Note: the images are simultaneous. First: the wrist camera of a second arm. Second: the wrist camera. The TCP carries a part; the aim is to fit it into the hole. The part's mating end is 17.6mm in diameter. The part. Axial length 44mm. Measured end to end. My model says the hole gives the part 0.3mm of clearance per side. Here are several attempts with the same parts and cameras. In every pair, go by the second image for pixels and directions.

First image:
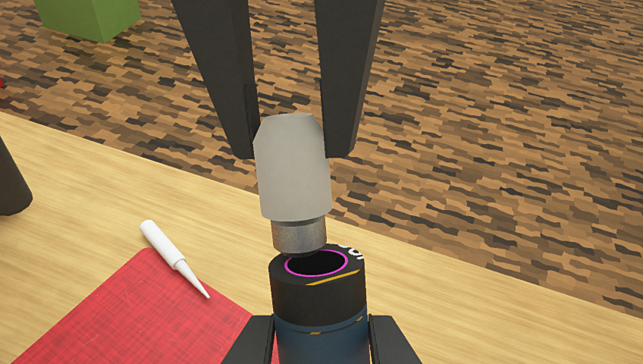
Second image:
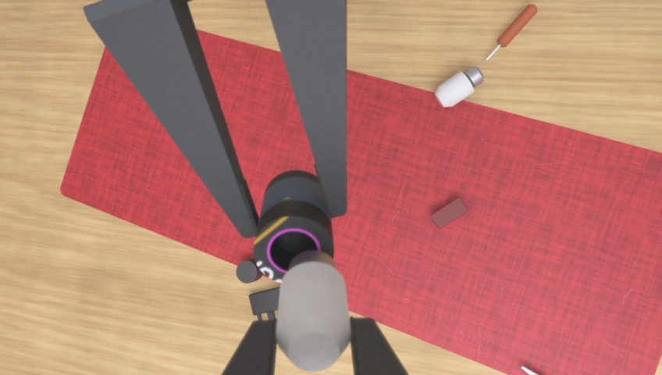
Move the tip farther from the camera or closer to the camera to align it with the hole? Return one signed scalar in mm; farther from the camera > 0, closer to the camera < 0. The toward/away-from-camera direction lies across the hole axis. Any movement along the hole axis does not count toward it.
-5
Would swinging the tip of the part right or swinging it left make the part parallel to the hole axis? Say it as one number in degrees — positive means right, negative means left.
0
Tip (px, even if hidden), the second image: [312, 266]

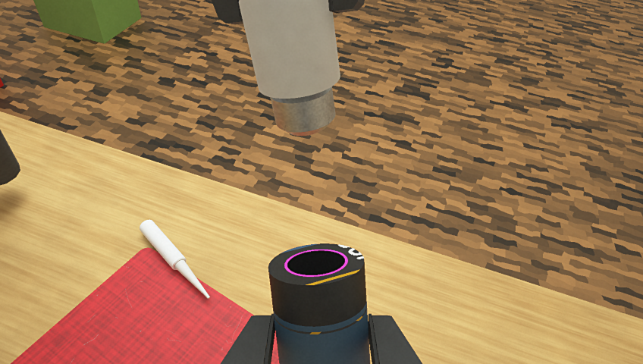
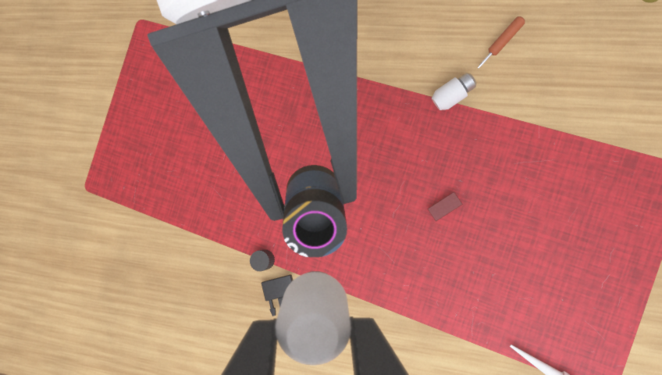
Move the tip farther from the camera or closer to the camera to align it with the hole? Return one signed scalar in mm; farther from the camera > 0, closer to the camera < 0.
-2
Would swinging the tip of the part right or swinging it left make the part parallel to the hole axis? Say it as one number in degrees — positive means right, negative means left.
-2
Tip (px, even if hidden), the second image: [316, 291]

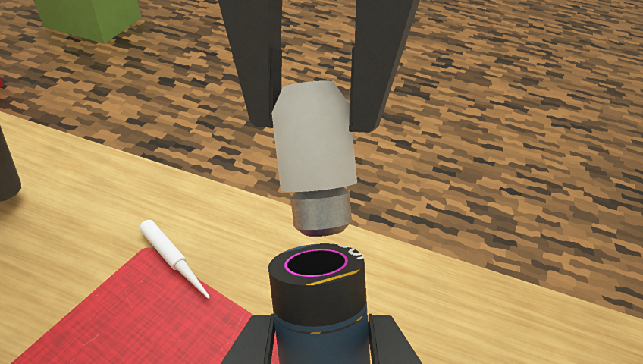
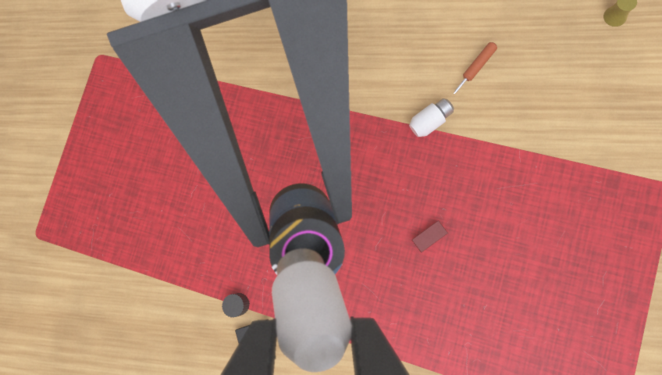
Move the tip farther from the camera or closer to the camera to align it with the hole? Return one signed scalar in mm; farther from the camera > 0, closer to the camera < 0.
2
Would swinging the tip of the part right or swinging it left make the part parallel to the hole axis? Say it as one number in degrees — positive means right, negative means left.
3
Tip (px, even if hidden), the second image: [299, 264]

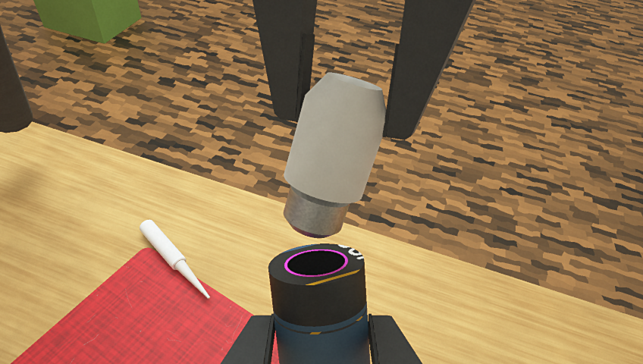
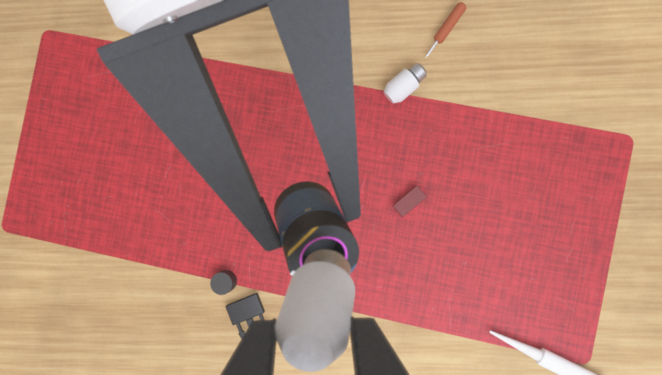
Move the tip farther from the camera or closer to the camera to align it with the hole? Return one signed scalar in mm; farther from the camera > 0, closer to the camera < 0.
6
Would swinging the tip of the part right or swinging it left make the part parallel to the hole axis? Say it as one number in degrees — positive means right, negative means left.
-20
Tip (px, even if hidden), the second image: [328, 265]
